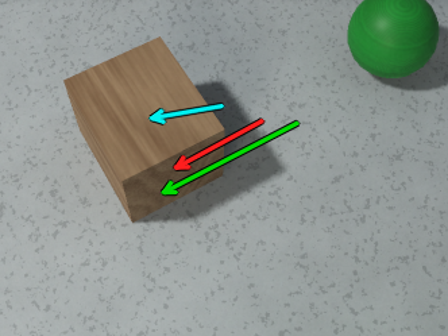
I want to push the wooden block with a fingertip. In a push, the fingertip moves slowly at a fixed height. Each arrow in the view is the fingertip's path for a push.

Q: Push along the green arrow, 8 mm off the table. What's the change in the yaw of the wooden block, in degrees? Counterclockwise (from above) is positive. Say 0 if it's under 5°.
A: -52
